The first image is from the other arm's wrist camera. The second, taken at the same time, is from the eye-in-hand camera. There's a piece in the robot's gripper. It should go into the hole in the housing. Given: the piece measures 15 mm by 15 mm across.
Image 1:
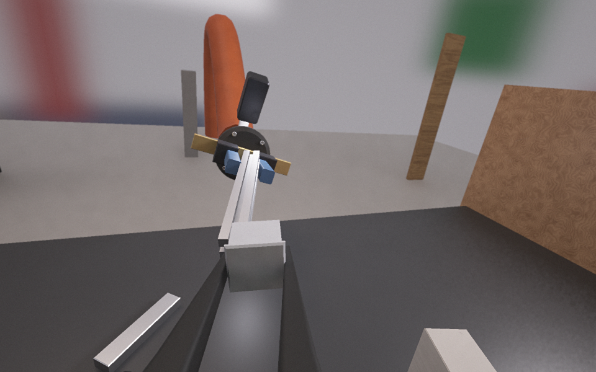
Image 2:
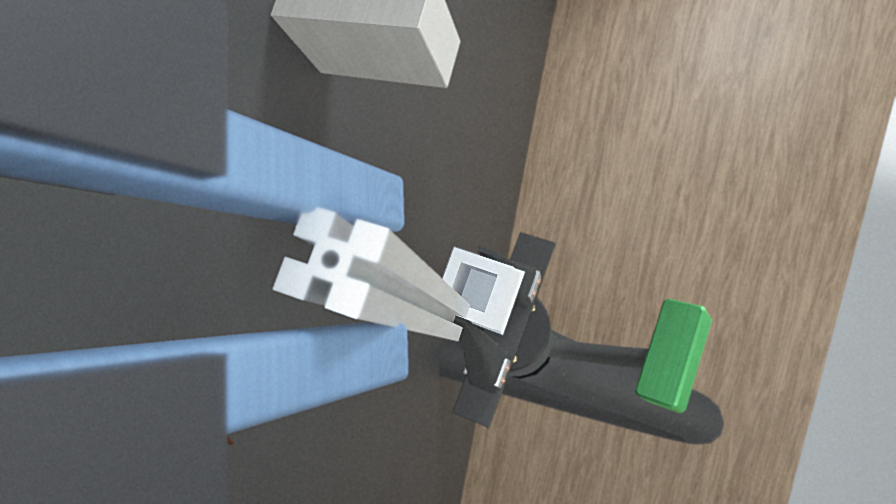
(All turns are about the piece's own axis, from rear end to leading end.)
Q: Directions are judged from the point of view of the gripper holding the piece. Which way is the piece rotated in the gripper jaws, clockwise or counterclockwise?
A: clockwise
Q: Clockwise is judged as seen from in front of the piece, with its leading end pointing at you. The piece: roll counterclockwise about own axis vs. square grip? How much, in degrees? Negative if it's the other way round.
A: 20
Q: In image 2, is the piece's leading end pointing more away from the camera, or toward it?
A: away
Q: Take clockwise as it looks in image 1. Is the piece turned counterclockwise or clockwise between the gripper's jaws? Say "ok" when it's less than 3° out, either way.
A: counterclockwise
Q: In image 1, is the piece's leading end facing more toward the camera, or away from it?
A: toward
